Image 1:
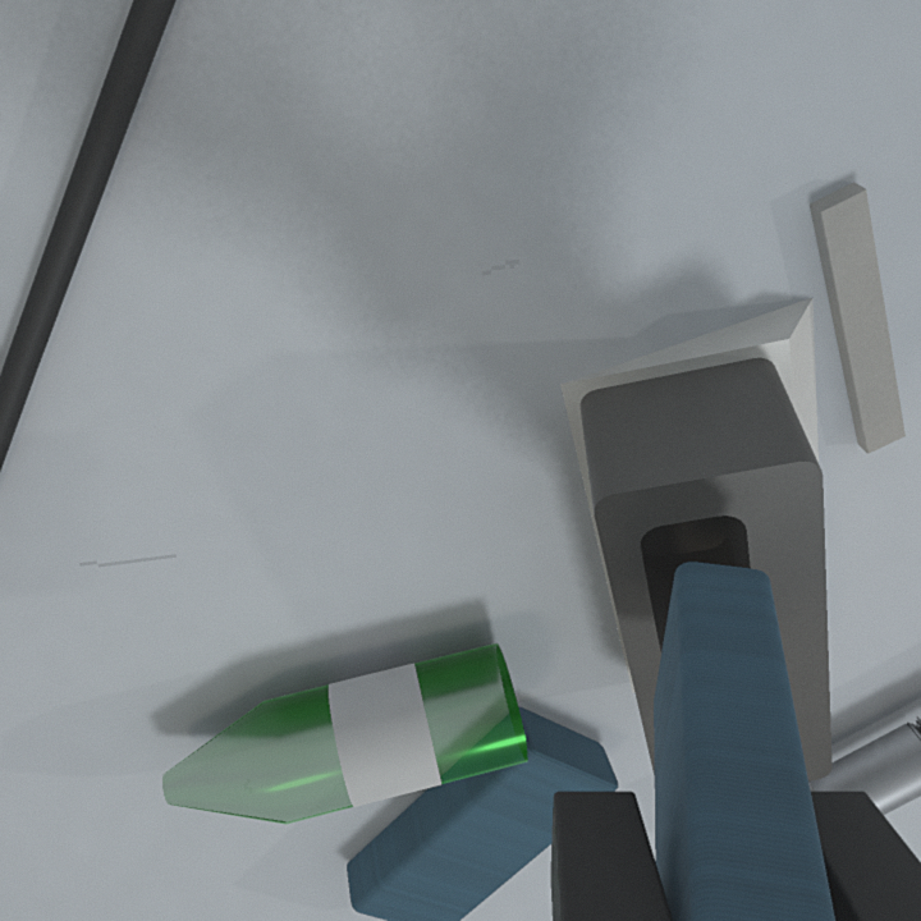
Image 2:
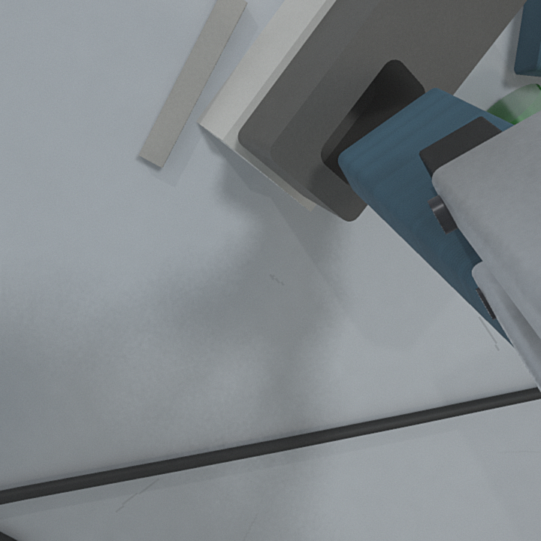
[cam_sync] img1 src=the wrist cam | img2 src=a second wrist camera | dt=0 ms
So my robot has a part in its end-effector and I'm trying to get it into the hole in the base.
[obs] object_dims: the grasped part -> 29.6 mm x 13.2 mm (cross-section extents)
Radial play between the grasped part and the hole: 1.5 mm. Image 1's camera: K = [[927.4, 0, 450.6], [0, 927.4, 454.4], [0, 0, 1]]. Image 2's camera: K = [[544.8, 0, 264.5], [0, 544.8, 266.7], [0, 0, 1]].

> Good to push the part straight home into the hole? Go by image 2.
Not yet. Tilt the part's tail end 11.6° toward the top of the picture, pivoting on its leading end. Roll it 15.0° anticlockwise, as seen from its tail end. Move the part 2.7 mm toward the top of the picture. Then push it straight in.
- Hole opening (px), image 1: [701, 593]
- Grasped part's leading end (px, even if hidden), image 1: [708, 642]
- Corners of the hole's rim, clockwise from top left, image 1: [636, 529], [745, 511], [758, 651], [663, 664]
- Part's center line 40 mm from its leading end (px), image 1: [729, 875]
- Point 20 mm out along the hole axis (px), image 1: [725, 694]
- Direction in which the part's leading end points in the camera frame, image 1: [0.18, -0.49, 0.86]
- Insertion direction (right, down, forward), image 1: [0.04, -0.61, 0.79]
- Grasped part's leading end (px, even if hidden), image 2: [394, 141]
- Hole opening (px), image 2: [373, 124]
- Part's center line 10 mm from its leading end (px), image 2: [416, 156]
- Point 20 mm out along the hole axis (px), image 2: [417, 135]
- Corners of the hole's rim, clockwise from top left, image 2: [393, 52], [430, 94], [355, 191], [315, 156]
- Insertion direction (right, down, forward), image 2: [-0.34, -0.35, 0.88]
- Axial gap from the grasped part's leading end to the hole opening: 12.3 mm
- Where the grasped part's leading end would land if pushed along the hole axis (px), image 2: [369, 134]
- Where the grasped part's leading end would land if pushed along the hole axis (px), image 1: [694, 583]
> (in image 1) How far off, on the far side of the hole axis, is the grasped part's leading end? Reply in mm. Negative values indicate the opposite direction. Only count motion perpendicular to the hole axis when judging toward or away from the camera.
-2.6
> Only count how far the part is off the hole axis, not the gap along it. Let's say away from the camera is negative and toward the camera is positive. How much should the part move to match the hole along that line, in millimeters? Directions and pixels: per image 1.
-2.6 mm
